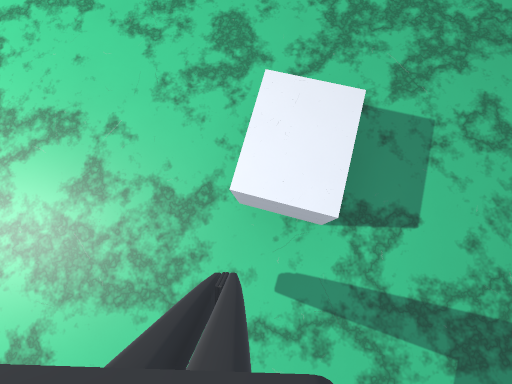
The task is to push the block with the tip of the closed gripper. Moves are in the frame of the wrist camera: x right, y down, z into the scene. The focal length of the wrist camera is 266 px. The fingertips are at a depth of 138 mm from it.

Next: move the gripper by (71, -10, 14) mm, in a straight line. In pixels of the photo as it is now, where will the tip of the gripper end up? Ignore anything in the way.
(352, 255)

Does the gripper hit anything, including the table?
No.

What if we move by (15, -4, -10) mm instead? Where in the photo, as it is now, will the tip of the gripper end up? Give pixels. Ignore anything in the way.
(254, 281)

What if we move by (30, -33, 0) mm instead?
(283, 217)

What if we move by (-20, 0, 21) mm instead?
(195, 270)
